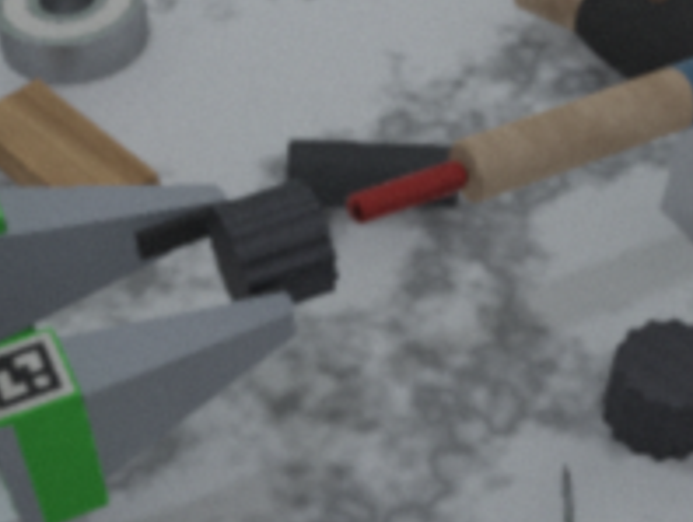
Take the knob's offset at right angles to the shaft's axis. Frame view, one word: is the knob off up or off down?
down
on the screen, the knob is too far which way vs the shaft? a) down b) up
a
